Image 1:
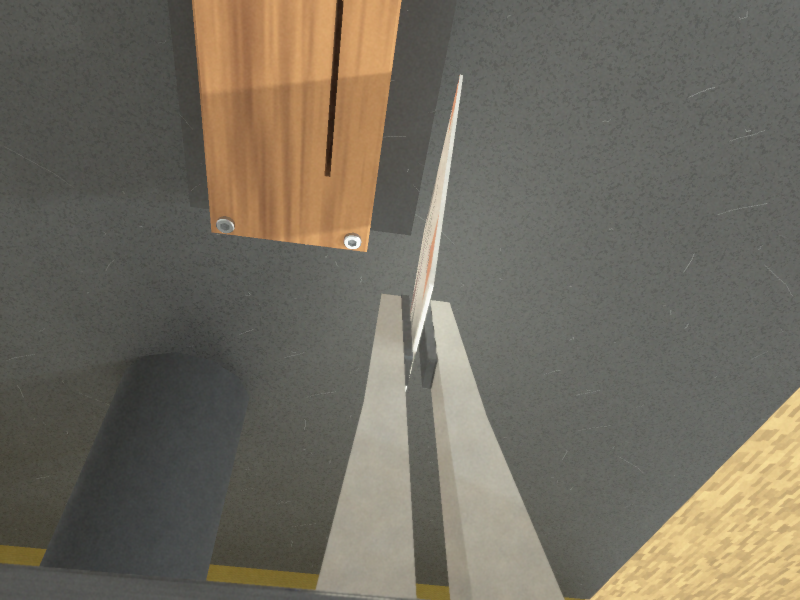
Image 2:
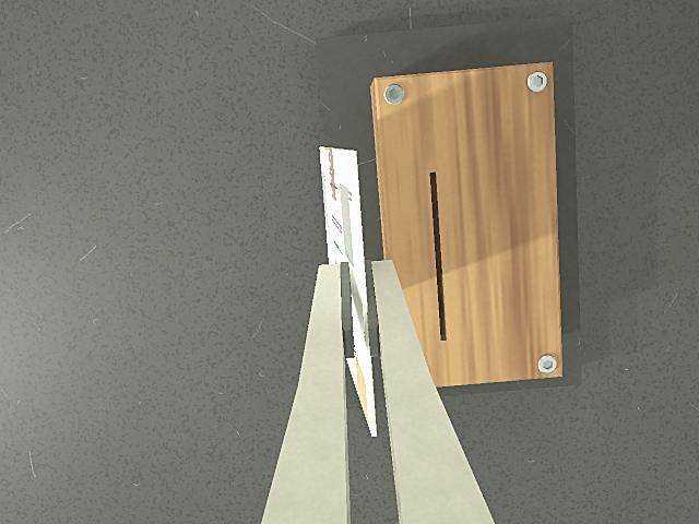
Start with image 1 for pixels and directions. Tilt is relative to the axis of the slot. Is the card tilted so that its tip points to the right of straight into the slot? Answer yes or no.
yes

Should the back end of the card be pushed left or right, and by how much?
Right, 6.0°

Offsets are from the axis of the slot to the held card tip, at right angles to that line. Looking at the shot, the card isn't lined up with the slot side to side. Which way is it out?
Right

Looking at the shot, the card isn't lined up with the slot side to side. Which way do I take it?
Left

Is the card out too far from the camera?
Yes
